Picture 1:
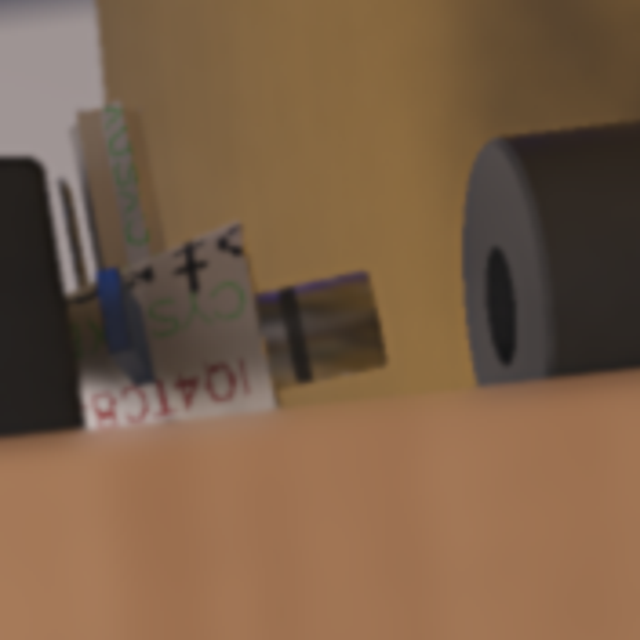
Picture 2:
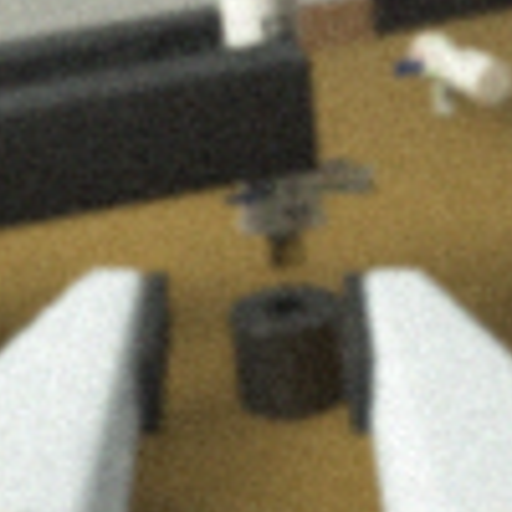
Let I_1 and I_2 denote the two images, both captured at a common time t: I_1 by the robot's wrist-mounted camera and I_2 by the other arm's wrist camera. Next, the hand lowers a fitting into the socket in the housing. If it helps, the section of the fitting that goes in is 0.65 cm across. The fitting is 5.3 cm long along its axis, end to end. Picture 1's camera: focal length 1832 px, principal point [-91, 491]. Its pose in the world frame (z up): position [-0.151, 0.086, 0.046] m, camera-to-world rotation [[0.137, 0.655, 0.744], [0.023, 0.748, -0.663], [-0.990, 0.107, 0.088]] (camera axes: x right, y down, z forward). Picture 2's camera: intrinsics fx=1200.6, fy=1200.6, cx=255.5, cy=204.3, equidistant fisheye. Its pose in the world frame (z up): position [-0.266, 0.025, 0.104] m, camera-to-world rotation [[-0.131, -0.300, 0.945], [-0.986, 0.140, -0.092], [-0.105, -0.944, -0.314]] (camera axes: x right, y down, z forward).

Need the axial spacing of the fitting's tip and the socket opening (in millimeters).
7
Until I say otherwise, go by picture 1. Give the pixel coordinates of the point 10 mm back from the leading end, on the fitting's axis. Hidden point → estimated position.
[222, 351]
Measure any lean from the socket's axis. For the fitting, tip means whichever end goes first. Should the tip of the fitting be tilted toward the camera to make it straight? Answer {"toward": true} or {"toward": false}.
{"toward": false}
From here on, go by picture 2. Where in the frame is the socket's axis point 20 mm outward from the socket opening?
[274, 201]
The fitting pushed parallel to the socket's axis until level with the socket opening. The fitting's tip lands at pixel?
[291, 302]
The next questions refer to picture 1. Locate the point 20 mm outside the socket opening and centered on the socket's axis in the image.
[181, 343]
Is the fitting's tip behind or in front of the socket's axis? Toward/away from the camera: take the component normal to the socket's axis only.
behind
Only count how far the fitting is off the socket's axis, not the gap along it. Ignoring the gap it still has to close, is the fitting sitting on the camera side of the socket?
No
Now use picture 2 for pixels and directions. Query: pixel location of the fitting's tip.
[287, 265]
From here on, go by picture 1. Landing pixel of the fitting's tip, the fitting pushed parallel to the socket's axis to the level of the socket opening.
[494, 304]
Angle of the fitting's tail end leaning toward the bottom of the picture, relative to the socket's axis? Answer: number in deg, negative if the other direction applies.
6
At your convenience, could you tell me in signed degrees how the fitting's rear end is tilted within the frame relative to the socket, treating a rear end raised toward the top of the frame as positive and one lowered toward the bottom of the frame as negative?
-6°
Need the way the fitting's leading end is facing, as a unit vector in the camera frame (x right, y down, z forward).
[0.95, -0.20, -0.22]
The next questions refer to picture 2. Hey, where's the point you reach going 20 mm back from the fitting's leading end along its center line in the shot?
[276, 154]
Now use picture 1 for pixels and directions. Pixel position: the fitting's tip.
[377, 318]
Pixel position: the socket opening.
[500, 306]
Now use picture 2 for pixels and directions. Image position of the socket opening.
[285, 305]
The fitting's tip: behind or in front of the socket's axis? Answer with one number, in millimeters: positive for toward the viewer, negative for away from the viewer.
-1
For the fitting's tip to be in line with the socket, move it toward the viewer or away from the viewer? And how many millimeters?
1 mm toward
